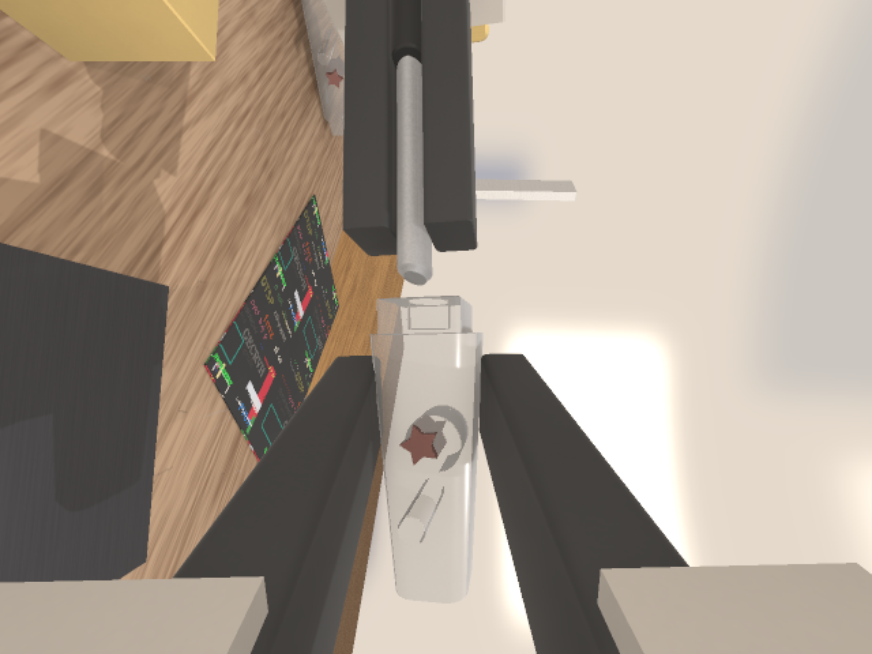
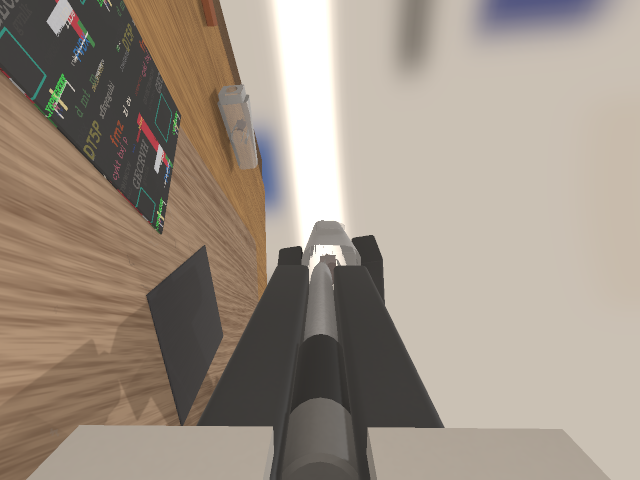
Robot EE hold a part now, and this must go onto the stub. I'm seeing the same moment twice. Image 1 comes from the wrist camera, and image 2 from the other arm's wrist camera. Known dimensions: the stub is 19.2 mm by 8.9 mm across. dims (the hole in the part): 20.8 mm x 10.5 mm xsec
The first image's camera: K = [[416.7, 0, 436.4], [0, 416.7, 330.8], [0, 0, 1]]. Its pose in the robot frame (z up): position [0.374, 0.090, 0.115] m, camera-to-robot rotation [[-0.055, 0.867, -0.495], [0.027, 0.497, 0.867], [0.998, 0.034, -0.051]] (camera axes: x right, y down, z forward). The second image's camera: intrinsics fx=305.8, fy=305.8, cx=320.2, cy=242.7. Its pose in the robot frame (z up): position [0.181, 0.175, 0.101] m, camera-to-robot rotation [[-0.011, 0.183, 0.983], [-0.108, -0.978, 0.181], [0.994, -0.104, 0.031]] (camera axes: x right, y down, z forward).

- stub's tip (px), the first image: (415, 278)
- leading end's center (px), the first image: (429, 302)
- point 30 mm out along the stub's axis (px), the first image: (416, 389)
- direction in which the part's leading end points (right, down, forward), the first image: [-0.02, -1.00, 0.02]
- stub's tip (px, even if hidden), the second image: (321, 283)
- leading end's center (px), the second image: (331, 284)
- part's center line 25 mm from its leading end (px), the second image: (329, 262)
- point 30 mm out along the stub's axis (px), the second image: (321, 263)
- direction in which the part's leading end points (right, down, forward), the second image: [0.00, 0.32, -0.95]
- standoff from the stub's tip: 7.3 mm
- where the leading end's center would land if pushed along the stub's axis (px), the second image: (331, 290)
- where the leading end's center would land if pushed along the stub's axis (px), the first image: (429, 275)
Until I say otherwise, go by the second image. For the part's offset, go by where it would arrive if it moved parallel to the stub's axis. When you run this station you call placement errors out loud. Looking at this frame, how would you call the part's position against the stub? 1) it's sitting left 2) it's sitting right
2
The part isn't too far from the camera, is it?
Yes, it is.
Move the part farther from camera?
No
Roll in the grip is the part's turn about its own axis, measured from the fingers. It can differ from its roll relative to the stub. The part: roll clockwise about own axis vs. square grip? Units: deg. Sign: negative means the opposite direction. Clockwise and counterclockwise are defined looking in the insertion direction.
-11
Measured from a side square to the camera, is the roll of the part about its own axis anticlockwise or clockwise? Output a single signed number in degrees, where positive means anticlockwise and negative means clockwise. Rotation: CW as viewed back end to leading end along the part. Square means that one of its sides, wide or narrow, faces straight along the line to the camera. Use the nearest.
7
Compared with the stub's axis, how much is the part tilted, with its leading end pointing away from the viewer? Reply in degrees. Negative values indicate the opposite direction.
6
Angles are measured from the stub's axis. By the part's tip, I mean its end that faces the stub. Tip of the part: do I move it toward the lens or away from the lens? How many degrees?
Toward the lens, 6°
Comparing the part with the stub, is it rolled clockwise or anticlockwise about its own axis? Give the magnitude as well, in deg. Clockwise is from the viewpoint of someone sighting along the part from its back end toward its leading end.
anticlockwise, 2 degrees
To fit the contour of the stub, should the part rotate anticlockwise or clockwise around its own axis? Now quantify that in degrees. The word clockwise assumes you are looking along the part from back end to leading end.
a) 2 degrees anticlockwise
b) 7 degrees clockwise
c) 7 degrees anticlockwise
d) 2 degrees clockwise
d
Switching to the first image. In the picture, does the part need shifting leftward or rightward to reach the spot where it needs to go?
It needs shifting leftward.
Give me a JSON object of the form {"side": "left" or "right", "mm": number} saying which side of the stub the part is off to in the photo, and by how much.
{"side": "right", "mm": 3.7}
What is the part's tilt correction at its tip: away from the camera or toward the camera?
The tip needs 6° away from the camera.
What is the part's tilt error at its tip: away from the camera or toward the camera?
The tip is off by 6° toward the camera.
